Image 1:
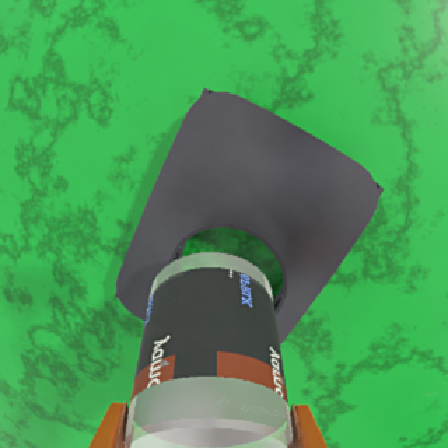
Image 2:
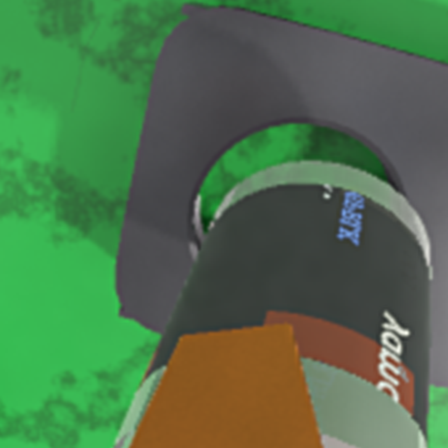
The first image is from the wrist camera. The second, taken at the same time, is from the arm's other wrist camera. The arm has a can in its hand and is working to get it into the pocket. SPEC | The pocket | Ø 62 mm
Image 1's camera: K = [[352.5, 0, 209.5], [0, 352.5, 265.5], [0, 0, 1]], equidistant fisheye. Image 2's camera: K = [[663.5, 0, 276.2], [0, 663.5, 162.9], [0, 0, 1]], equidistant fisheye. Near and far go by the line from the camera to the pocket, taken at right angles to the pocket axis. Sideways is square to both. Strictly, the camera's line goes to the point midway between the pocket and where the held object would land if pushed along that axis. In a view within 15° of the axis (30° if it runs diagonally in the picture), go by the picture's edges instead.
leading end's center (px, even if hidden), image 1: [211, 298]
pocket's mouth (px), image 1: [225, 283]
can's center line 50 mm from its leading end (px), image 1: [209, 390]
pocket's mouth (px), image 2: [299, 227]
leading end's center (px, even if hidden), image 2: [319, 251]
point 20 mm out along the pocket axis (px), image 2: [304, 254]
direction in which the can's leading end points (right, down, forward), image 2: [0.18, -0.50, 0.84]
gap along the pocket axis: 25 mm
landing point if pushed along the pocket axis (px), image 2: [311, 219]
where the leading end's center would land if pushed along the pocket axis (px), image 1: [222, 276]

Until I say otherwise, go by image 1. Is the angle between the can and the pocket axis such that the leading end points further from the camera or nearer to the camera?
nearer

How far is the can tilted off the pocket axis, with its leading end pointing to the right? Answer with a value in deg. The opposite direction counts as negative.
-17

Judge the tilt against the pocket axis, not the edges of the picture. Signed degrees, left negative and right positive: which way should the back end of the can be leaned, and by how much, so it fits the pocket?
-17°

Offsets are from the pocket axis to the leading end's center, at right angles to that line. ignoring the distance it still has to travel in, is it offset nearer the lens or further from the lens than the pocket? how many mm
nearer the lens, 3 mm

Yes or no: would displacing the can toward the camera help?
No

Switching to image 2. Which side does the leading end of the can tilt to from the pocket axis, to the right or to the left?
right

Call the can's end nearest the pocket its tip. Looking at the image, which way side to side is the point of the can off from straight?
Right
